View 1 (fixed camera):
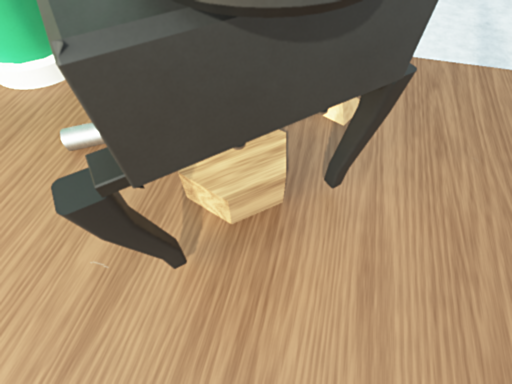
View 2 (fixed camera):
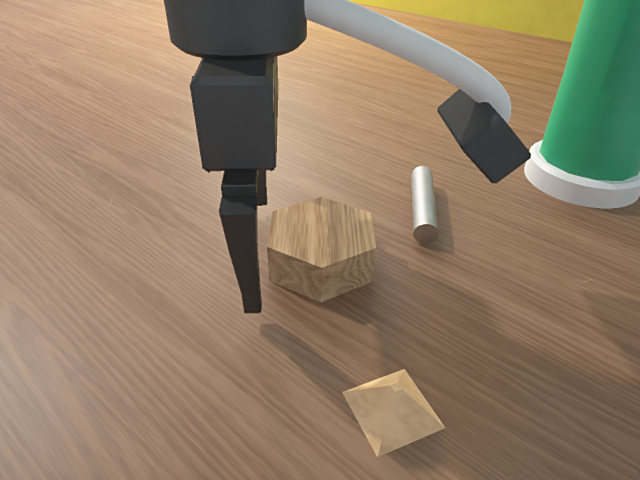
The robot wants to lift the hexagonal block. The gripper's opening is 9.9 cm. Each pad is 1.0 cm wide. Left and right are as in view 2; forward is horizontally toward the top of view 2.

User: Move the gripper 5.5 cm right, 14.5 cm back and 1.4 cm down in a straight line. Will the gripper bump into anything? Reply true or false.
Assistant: true
